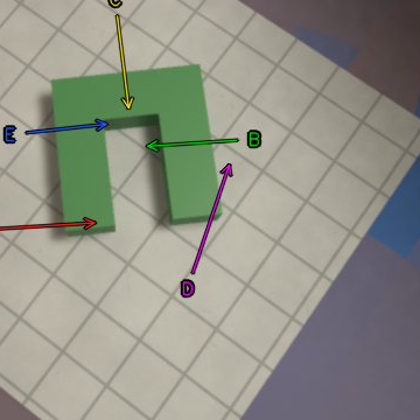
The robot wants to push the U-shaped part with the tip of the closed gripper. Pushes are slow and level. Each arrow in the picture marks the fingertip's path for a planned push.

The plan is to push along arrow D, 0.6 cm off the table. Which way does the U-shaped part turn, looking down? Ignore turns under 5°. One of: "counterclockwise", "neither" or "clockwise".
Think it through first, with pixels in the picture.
The push goes from (192, 272) to (229, 165).
In the picture, it goes mostly up.
The center of mass is at (133, 142).
The push's line passes right of the center of mass.
Pushing up, right of the center of mass, turns it counterclockwise.
Answer: counterclockwise
